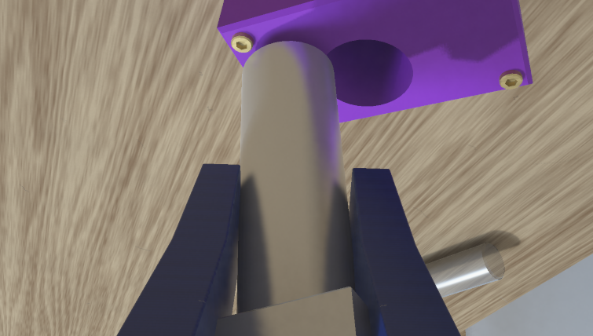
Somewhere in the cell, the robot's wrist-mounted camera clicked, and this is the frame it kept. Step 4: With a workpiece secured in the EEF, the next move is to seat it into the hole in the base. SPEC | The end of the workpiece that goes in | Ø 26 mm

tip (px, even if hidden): (288, 71)
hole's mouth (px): (365, 74)
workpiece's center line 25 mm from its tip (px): (290, 138)
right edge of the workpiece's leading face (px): (326, 71)
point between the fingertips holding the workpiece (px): (295, 207)
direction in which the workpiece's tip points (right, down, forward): [-0.04, -0.79, 0.62]
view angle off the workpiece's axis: 43°
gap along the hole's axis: 2.6 mm
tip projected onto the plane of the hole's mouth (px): (288, 65)
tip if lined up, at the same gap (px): (365, 81)
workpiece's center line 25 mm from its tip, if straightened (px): (277, 139)

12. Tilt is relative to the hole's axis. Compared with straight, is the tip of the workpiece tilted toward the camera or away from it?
The tip is tilted 2° away from the camera.

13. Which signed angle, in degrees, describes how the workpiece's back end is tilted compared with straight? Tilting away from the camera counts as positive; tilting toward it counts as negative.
-2°

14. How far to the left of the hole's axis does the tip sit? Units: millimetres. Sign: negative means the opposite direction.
22.3

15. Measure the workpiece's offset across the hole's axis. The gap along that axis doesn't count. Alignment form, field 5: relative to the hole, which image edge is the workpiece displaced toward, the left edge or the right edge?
Left edge

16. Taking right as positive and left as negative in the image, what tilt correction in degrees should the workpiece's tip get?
8°

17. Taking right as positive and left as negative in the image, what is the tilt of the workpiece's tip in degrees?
-8°
